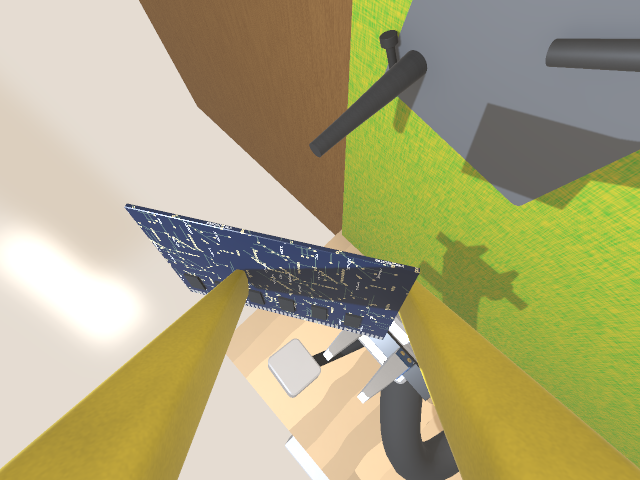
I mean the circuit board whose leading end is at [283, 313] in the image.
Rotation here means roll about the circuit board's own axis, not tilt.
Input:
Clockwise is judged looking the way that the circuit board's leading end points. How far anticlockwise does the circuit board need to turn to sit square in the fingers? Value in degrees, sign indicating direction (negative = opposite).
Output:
15
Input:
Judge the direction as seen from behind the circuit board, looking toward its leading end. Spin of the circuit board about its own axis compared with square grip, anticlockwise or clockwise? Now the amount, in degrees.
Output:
15 degrees clockwise
